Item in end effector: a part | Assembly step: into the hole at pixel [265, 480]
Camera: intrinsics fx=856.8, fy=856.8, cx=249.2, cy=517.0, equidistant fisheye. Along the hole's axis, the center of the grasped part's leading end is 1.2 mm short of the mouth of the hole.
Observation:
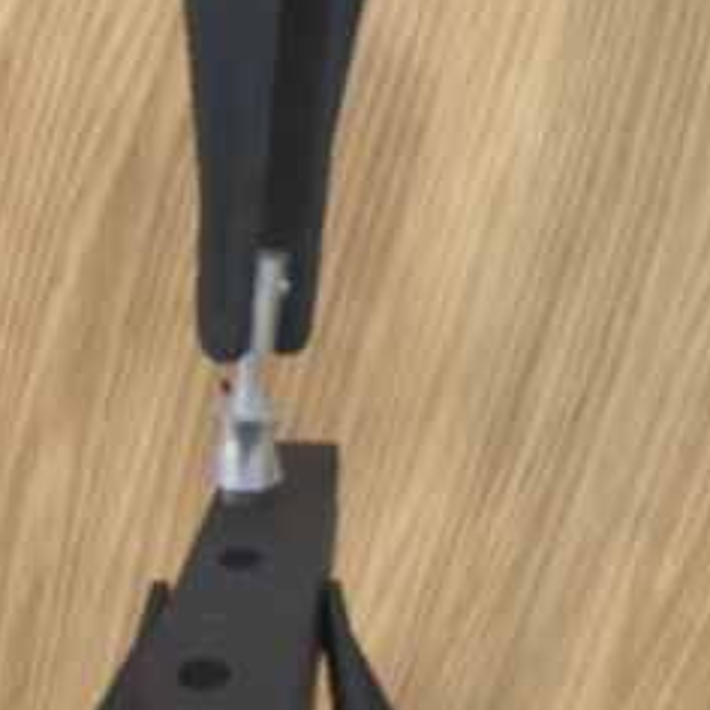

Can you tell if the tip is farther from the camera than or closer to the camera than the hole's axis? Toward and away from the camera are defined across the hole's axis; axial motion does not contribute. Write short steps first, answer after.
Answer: Tip at (240, 499), hole at (265, 480)
Gap along the axis ≈ 1.2 mm
Pushed straight in, it lands at (240, 505)
Its miss has a component of 24.0 px closer to the camera
Scale that way ≈ 2.23 px/mm
Offset = 24.0 / 2.23 = 10.8 mm
Answer: Closer
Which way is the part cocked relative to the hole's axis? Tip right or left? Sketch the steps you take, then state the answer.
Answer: Tip at (240, 499)
30 mm back along its center line: (251, 341)
If it were straight, that would be at (235, 340)
The difference has a component of 15.9 px right
At about 5.88 px/mm, that's 15.9 / 5.88 = 2.7 mm
Its back end leans asin(2.7 / 30) = 5° that way, so its tip points left
Answer: Left
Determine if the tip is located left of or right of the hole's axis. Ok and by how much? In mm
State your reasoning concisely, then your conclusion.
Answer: Tip at (240, 499), hole at (265, 480)
Gap along the axis ≈ 1.2 mm
Pushed straight in, it lands at (240, 505)
Its miss has a component of 25.4 px left
Scale that way ≈ 5.26 px/mm
Offset = 25.4 / 5.26 = 4.8 mm
Answer: Left, 4.8 mm
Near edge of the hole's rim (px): (265, 488)
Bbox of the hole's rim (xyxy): [247, 473, 283, 488]
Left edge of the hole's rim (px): (247, 481)
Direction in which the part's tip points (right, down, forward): [-0.07, 0.89, 0.46]
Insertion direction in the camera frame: [0.02, 0.89, 0.45]
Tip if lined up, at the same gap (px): (265, 474)
